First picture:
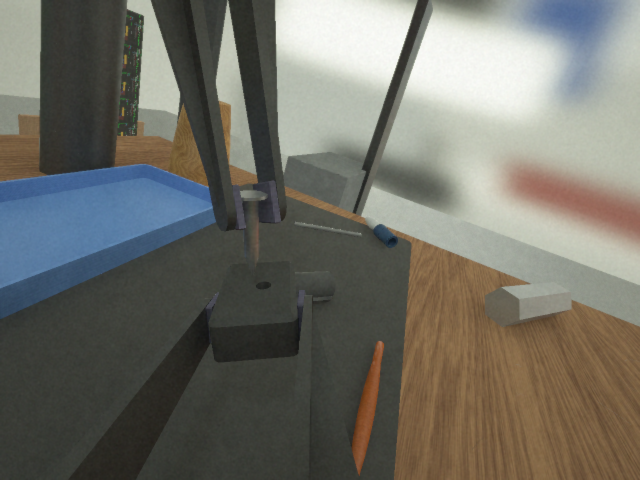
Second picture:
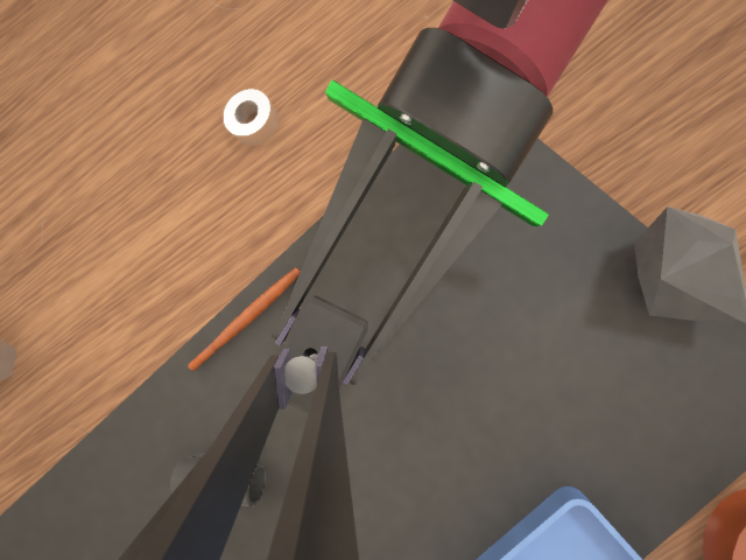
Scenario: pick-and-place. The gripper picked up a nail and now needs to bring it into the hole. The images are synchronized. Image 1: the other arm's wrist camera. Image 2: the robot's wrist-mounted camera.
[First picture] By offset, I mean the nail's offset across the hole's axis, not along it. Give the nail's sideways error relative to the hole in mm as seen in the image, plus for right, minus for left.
-3.6 mm
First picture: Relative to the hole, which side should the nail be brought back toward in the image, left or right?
Right
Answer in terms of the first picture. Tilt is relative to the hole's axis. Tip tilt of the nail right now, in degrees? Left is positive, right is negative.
+4°
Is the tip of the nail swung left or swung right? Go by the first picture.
It's swung left.
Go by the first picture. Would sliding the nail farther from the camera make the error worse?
No
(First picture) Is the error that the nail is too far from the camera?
No
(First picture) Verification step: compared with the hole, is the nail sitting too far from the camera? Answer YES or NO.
NO
